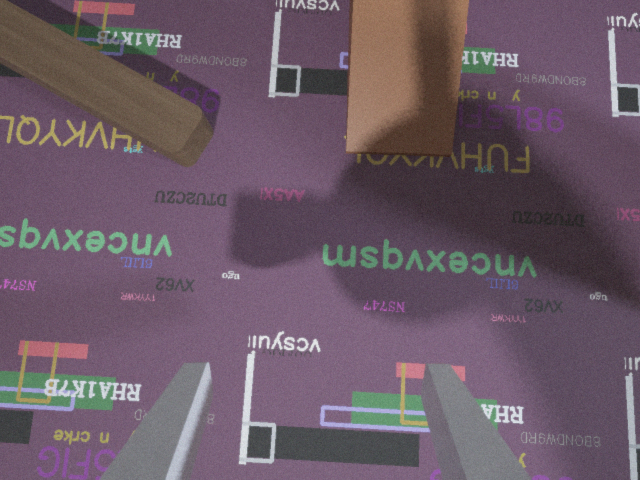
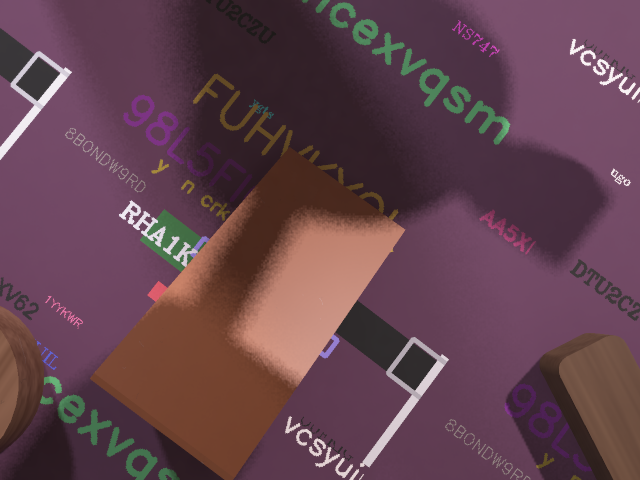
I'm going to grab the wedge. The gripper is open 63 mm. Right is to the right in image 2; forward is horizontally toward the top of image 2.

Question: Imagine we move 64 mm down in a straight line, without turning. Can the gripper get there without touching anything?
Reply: No.
